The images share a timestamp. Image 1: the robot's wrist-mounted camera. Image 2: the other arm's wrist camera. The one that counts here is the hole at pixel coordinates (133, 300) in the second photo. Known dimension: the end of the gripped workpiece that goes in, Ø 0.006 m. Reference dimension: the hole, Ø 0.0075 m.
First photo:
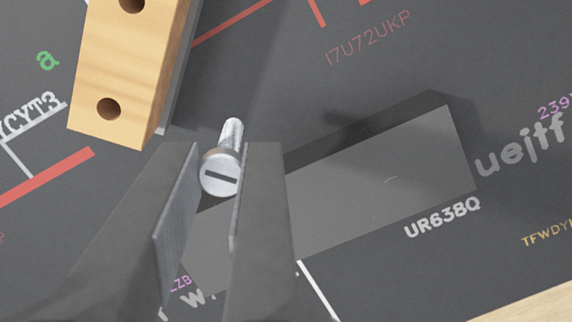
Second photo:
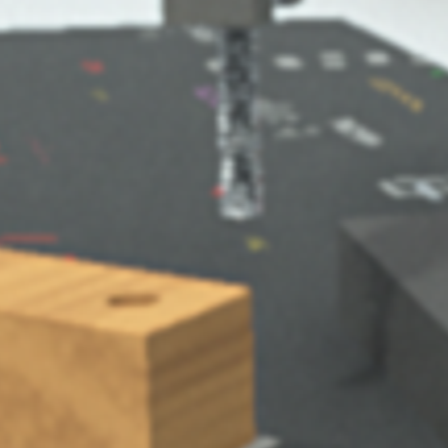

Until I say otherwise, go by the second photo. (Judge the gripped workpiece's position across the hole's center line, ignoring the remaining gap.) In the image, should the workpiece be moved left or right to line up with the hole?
Left

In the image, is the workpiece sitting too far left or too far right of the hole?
Right

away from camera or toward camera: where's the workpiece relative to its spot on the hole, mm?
away from camera, 36 mm
